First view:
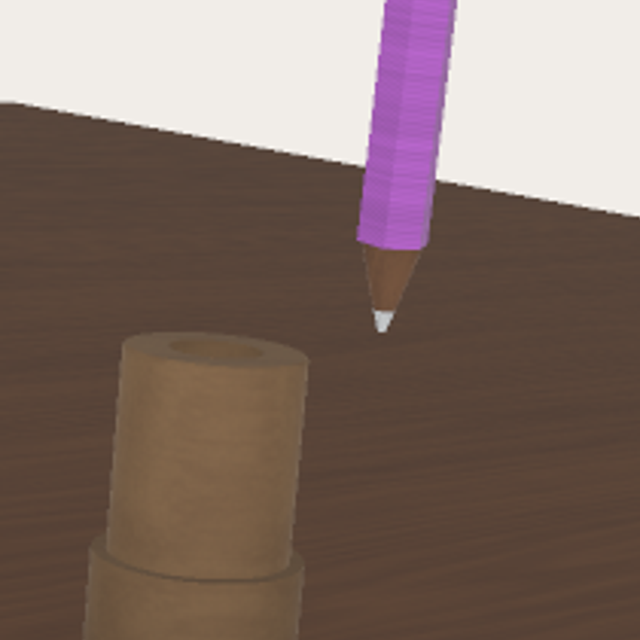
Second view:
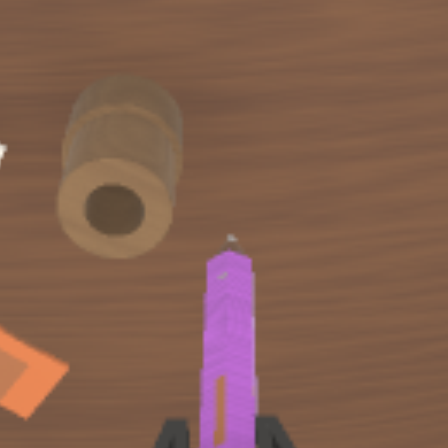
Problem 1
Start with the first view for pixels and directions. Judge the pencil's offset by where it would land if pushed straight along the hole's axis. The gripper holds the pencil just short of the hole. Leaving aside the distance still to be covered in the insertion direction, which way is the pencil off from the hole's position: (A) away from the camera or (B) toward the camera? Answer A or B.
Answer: A
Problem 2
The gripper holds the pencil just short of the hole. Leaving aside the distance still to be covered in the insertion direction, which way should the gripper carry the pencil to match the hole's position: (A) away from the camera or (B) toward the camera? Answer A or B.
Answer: B
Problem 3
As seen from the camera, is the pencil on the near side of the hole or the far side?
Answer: far
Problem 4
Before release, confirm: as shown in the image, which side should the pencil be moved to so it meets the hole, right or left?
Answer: Left
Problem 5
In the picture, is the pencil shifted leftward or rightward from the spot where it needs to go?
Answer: It's shifted rightward.
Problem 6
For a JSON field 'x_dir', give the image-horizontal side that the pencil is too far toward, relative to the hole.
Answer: right
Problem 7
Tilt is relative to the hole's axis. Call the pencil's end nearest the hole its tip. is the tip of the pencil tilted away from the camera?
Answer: yes
